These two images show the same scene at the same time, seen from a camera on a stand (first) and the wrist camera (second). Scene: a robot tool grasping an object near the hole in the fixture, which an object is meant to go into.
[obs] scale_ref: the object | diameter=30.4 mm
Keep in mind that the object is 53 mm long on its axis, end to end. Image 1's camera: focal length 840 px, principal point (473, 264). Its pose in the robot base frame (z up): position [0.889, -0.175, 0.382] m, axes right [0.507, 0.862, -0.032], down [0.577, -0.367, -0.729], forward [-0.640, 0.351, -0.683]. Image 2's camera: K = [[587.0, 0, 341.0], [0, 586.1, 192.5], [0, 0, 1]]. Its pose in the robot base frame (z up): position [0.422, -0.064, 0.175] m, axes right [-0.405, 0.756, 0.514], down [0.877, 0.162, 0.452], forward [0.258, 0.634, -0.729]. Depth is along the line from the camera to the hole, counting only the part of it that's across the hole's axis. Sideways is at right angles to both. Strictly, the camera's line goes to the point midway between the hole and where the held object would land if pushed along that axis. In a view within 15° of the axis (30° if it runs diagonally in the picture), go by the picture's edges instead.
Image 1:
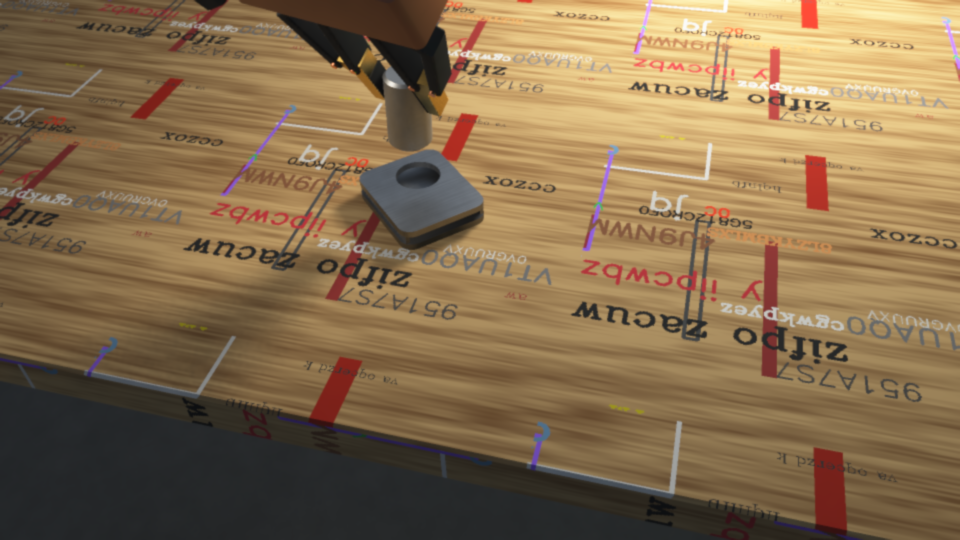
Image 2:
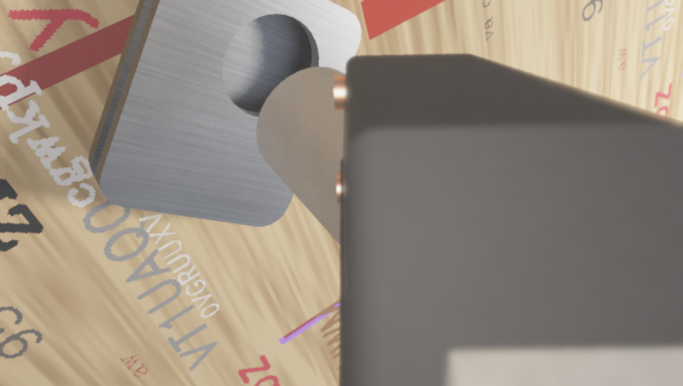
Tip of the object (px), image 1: (410, 139)
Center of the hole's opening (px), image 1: (418, 175)
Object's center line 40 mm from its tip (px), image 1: (407, 90)
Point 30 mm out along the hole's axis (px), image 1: (414, 140)
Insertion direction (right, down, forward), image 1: [0.03, 0.73, 0.68]
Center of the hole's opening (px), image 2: (272, 67)
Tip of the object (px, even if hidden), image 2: (307, 120)
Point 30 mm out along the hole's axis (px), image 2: (320, 100)
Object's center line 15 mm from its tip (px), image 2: (336, 145)
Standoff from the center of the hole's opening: 35.6 mm
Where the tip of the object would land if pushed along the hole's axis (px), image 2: (252, 77)
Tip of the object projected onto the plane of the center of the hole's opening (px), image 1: (414, 181)

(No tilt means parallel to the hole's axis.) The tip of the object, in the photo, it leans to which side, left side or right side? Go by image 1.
left

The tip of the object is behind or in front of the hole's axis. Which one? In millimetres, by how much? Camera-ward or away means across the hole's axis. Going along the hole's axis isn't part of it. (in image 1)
In front, 6.8 mm

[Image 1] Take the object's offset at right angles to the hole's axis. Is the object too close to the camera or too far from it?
Too close

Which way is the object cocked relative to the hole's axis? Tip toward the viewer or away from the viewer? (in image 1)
Away

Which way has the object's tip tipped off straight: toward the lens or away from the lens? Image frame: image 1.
Away from the lens, by 2°.

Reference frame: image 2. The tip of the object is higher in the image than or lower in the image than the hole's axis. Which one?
Lower

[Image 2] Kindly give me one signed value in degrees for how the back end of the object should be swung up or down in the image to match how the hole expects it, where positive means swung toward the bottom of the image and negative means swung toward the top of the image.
-3°

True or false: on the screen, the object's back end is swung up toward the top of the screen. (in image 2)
False
